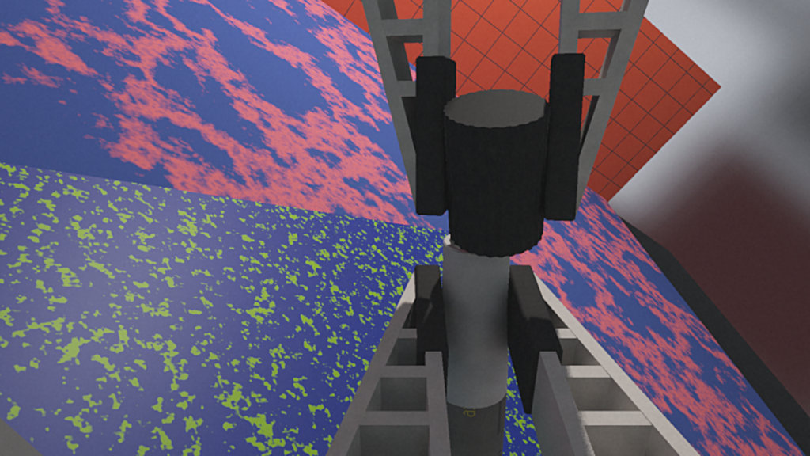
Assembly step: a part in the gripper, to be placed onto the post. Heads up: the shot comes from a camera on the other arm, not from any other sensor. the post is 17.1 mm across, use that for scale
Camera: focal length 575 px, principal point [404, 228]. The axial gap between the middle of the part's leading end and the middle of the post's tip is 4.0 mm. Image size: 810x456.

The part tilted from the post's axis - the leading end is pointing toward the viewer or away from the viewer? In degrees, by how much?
Away, 12.5°

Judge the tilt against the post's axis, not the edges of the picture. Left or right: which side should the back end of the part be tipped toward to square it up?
Right

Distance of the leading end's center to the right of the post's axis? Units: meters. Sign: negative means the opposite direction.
0.0044

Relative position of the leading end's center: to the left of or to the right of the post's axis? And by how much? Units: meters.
Right, 0.0044 m

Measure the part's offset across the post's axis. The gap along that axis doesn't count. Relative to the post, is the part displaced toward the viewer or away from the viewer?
Toward the viewer

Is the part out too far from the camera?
No

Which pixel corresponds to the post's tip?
[476, 241]

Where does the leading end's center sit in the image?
[495, 230]

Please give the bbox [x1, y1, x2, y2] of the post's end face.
[443, 229, 511, 253]

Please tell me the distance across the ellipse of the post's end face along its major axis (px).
68 px

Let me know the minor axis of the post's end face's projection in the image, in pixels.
25 px

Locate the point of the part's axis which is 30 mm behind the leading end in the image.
[495, 114]

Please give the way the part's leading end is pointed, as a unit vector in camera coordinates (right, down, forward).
[0.08, 0.84, 0.53]

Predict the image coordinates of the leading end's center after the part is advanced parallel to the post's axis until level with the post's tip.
[494, 246]
